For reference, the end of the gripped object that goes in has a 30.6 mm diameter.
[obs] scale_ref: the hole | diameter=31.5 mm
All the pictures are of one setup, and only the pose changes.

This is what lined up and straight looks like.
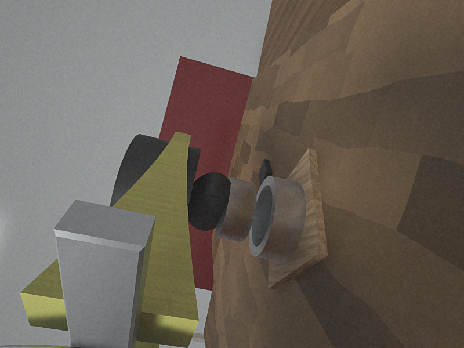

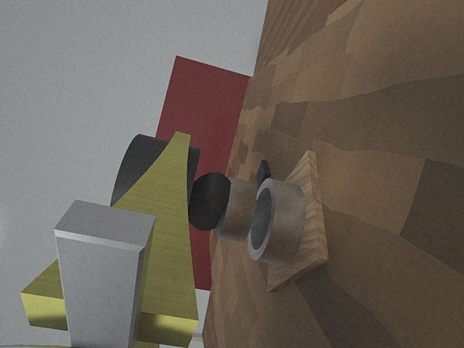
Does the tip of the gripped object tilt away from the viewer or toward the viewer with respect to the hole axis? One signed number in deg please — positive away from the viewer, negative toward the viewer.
-1
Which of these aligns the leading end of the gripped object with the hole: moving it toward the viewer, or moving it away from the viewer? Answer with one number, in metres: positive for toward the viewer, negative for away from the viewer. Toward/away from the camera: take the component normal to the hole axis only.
0.0016
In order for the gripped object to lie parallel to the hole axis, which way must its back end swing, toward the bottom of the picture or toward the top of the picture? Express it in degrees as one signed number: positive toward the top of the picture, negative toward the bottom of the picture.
-1
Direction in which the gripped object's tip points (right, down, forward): [0.96, 0.23, 0.14]
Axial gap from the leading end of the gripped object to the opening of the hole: 0.0066 m

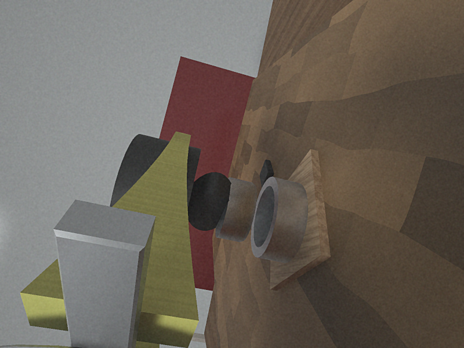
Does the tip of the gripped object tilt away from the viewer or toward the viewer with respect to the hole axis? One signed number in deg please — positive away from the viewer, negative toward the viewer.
0
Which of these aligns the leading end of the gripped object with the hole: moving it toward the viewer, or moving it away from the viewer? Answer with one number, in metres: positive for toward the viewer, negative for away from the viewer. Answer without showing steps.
0.0001
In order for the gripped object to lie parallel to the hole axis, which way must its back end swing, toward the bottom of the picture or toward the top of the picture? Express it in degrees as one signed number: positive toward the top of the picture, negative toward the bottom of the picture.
0
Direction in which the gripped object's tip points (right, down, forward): [0.96, 0.23, 0.14]
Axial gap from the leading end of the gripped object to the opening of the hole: 0.0083 m
